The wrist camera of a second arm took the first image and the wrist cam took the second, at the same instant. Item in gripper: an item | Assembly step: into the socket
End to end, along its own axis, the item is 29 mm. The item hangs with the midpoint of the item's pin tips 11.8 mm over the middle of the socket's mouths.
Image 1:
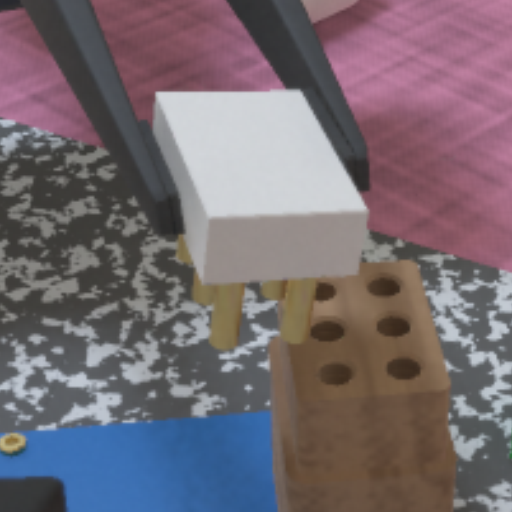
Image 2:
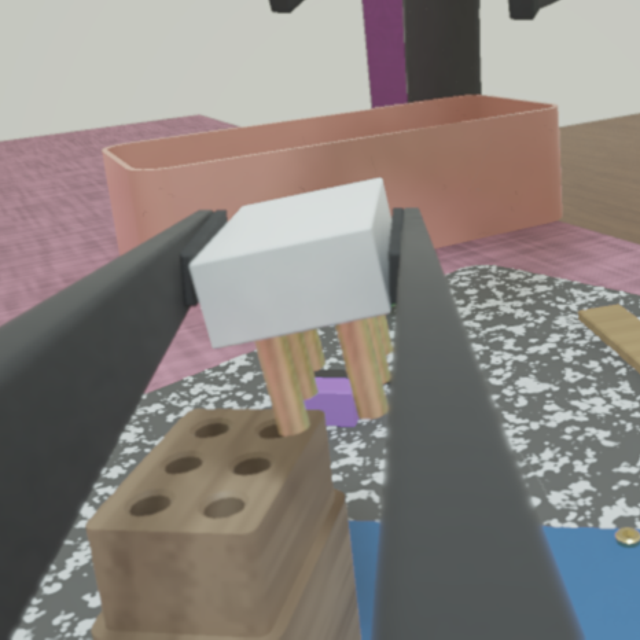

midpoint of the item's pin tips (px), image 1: [240, 294]
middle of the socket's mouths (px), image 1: [360, 326]
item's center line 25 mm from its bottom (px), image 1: [256, 170]
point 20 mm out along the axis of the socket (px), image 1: [362, 235]
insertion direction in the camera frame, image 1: [-0.08, 0.78, 0.62]
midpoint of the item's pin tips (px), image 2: [340, 387]
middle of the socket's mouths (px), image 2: [217, 462]
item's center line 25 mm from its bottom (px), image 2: [303, 240]
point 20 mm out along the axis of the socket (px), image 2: [200, 350]
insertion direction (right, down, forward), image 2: [0.07, 0.96, 0.26]
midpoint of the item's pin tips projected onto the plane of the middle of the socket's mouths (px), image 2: [347, 453]
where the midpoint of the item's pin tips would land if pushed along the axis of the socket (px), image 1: [243, 347]

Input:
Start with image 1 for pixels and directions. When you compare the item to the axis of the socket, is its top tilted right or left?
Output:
right

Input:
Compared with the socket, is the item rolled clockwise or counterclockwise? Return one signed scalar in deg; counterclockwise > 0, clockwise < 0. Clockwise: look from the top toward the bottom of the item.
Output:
10

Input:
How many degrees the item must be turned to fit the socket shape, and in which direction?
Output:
10° clockwise

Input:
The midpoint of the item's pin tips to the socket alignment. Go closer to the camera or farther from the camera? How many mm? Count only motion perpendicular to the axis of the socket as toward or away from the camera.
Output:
farther, 5.8 mm

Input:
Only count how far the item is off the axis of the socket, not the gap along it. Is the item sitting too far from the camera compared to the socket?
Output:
No
